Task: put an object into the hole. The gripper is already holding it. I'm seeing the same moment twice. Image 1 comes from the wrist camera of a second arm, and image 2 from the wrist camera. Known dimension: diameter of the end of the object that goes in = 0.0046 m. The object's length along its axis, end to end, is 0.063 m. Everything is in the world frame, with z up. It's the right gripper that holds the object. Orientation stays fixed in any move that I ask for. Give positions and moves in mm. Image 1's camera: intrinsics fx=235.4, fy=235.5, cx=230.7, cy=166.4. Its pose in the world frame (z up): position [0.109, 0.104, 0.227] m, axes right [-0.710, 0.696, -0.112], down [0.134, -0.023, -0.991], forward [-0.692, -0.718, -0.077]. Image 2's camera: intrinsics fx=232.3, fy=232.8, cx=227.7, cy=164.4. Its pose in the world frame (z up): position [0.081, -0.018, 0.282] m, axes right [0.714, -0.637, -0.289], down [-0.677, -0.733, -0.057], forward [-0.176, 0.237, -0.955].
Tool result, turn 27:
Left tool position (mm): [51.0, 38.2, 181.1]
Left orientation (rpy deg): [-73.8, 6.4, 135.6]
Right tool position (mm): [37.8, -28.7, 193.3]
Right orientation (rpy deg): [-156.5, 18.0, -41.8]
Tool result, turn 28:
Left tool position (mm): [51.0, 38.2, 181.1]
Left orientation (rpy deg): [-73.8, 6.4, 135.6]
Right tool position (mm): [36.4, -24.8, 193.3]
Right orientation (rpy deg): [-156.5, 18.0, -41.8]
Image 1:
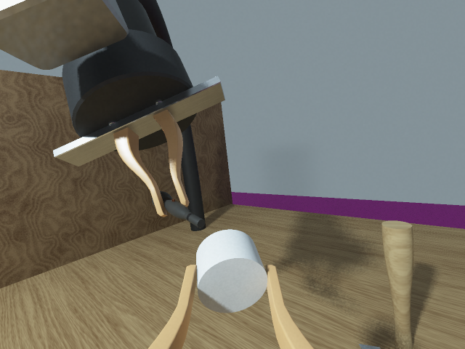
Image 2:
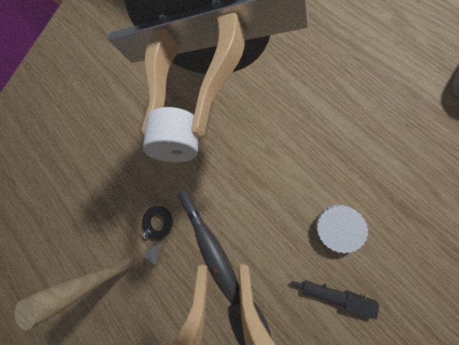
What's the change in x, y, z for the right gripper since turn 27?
[-1.4, 3.9, 0.0]
